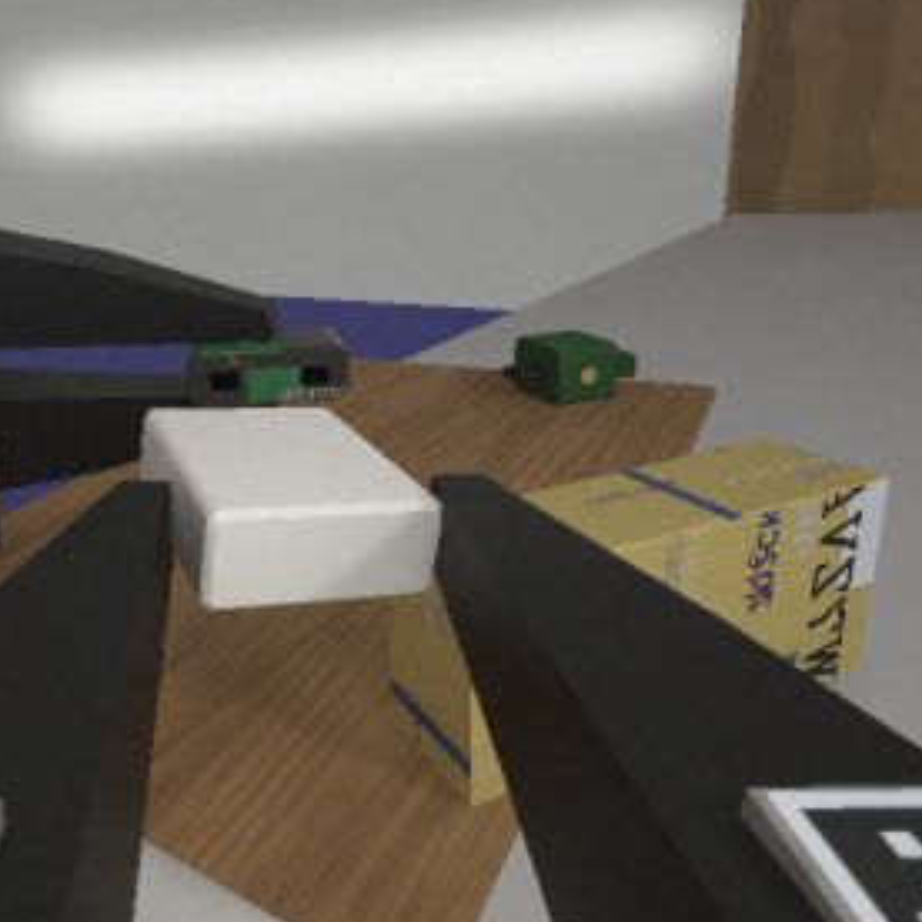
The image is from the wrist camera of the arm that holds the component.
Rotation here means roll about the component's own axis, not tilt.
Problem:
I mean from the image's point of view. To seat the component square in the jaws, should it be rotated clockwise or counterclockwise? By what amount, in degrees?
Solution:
counterclockwise, 7°
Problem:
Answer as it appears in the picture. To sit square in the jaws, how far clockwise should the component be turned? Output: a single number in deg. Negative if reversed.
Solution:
-7
